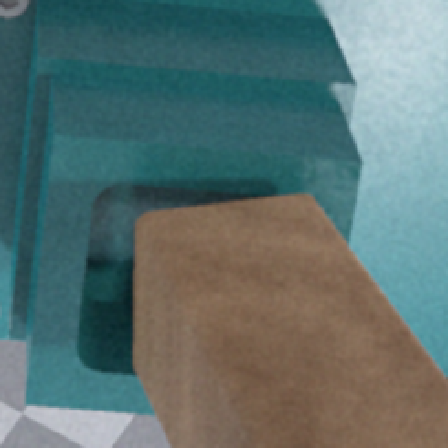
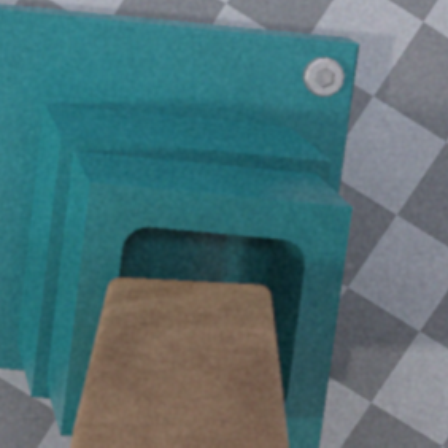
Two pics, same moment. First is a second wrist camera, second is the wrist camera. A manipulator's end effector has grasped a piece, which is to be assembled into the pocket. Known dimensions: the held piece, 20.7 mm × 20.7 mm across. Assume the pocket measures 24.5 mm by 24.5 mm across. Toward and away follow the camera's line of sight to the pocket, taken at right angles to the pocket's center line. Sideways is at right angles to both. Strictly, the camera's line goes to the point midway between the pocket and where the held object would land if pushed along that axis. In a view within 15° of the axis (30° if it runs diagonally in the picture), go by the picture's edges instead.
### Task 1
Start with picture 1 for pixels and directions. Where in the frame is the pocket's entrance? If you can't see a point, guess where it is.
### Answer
[190, 286]

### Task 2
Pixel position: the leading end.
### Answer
[221, 280]

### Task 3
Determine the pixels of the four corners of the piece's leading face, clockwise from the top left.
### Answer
[141, 215], [305, 196], [298, 342], [139, 364]

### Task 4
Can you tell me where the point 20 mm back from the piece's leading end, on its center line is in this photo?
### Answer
[282, 383]

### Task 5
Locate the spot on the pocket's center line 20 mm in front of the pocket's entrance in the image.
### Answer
[205, 384]

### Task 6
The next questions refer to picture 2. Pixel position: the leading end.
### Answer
[187, 357]

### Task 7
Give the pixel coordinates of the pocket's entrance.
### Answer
[205, 322]

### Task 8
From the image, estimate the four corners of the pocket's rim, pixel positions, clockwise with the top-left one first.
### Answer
[124, 224], [308, 241], [284, 418], [103, 401]

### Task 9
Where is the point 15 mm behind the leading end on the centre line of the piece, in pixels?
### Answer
[185, 398]

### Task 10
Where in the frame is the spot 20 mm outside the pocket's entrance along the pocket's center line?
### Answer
[240, 380]

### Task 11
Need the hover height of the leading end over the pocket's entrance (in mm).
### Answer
4.3

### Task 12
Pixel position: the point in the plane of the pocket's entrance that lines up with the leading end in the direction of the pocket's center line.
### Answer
[181, 345]

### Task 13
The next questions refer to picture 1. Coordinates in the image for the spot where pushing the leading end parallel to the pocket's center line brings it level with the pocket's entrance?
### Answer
[218, 261]

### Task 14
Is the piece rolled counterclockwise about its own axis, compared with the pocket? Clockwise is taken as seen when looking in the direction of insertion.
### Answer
yes

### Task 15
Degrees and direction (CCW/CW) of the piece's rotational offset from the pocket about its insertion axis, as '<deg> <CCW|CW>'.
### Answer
6 CCW

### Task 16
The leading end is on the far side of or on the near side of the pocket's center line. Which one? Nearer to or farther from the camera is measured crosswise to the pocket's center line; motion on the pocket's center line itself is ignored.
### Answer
near side

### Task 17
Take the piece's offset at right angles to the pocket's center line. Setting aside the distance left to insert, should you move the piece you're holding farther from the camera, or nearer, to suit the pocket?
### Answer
Farther

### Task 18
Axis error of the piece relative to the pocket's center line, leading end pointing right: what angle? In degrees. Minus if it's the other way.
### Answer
-12

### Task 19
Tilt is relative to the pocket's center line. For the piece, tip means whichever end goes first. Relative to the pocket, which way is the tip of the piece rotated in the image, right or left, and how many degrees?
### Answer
Left, 12 degrees

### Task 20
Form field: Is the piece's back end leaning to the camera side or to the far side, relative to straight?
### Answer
The back end leans 4° to the far side.

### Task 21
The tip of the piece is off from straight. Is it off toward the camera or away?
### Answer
toward
